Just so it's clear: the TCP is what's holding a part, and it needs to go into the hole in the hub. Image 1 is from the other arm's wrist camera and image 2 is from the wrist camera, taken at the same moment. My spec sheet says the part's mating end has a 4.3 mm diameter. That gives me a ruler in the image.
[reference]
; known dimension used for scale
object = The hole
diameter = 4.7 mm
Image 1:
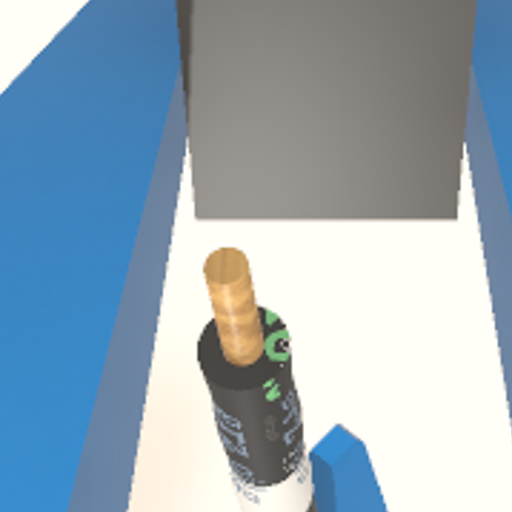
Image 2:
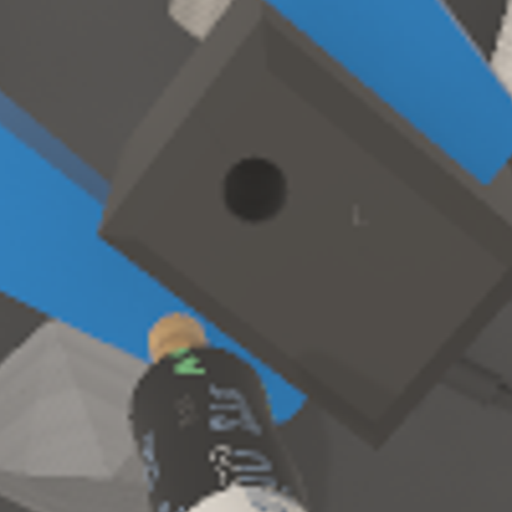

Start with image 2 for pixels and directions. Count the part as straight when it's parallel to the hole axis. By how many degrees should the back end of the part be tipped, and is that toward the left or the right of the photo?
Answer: 9°, toward the left.
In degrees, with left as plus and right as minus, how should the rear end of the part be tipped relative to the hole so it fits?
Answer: +9°
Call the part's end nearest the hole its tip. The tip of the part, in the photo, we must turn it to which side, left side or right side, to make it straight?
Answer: right
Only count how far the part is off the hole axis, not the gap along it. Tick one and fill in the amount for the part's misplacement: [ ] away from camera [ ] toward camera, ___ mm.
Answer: Away from camera, 8.7 mm
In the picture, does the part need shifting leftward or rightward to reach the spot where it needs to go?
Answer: It needs shifting rightward.
